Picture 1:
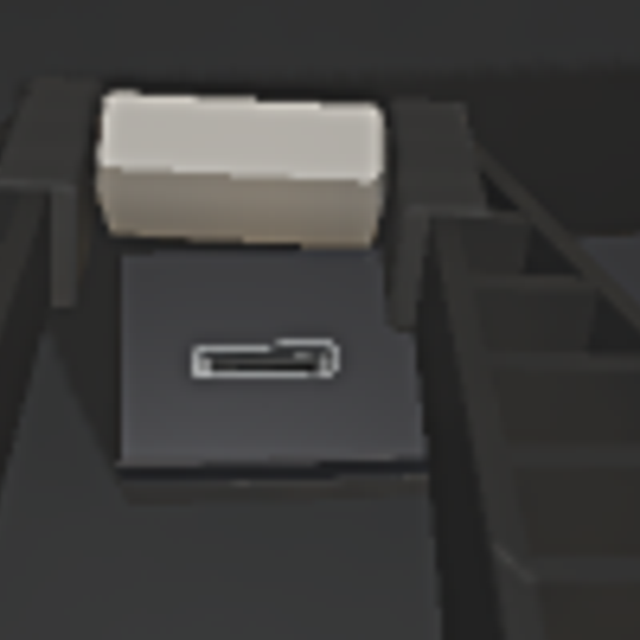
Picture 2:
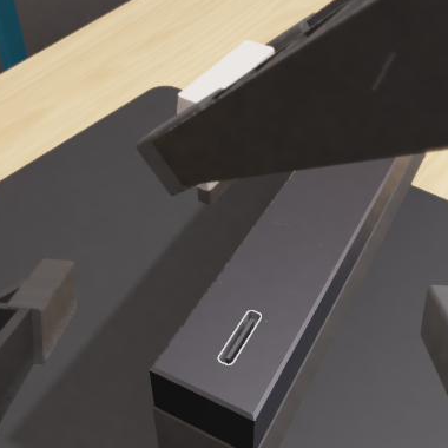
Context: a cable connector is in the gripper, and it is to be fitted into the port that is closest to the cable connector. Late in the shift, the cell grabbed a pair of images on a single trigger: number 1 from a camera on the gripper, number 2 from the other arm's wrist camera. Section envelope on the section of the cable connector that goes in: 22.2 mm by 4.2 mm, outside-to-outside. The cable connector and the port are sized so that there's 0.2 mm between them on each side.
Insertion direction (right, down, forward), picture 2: [0.04, 0.75, 0.66]
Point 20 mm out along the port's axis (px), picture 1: (271,332)
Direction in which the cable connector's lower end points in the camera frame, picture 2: [0.04, 0.73, 0.68]
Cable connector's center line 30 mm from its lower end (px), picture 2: (228,71)
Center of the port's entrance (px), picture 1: (265,360)

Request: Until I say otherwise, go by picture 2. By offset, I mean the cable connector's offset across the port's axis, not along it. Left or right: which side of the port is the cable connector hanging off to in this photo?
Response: left
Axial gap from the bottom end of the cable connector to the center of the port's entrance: 69.6 mm
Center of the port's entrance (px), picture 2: (240,336)
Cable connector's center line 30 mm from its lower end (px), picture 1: (240,137)

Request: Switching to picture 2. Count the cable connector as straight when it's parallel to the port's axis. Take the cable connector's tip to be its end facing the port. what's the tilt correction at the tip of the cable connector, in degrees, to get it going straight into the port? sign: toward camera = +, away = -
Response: +2°

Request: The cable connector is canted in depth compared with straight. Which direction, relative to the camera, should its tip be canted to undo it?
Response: Toward the camera
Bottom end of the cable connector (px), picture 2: (228,177)
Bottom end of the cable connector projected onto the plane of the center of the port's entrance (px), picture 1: (230,356)
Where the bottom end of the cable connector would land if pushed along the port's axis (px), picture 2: (230,348)

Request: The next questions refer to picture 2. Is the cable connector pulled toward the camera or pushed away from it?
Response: pulled

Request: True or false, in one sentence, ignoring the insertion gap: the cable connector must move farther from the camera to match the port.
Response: True, it must move farther from the camera.

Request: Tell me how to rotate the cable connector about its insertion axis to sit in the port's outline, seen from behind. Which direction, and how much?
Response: Counterclockwise, 5 degrees

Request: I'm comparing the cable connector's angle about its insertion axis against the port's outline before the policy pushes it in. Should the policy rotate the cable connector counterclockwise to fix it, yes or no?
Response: Yes.
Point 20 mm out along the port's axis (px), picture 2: (240,295)
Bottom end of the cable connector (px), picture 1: (242,226)
